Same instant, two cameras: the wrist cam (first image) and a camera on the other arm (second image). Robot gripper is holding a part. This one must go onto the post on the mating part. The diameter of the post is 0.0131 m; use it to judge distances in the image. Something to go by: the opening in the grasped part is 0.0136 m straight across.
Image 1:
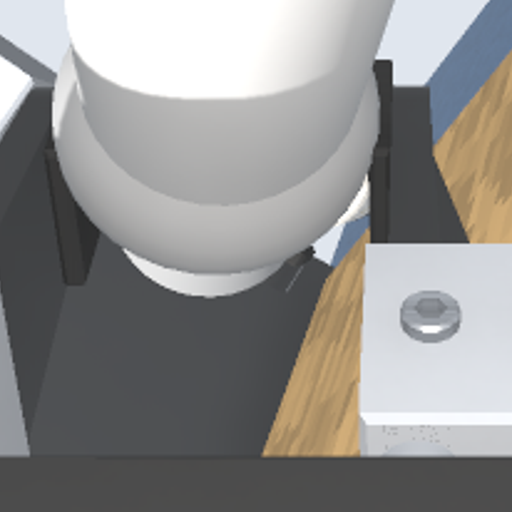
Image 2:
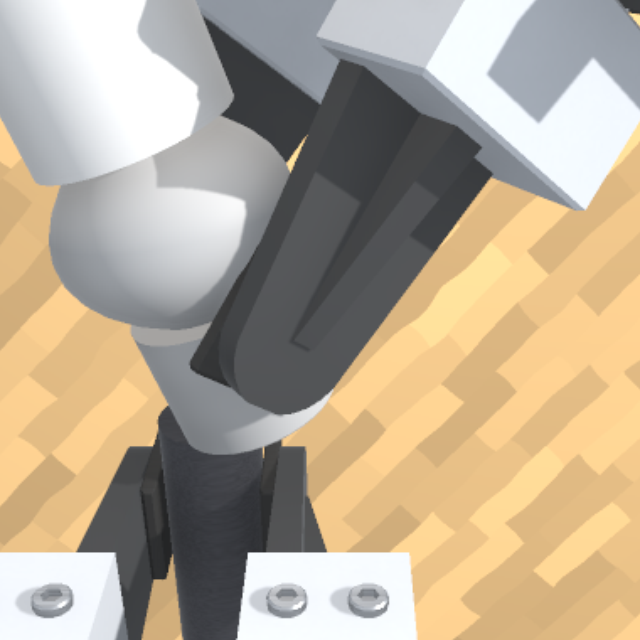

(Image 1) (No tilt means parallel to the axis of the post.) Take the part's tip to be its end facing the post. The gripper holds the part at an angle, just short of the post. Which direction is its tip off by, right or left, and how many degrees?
Left, 9 degrees
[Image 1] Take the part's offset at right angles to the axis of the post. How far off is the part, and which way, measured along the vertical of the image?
4.3 mm toward the bottom
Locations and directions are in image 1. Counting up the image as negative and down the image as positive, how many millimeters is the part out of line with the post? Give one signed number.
+4.3 mm
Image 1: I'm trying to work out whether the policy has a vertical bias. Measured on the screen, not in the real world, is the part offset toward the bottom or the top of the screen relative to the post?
Bottom
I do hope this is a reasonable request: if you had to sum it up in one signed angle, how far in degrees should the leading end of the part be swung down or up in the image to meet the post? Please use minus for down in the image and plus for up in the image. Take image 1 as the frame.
+17°
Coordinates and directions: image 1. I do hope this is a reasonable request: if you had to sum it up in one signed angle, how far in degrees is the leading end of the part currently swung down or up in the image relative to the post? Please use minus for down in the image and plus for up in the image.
-17°
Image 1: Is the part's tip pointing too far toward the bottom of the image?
Yes
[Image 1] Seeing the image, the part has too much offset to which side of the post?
The left
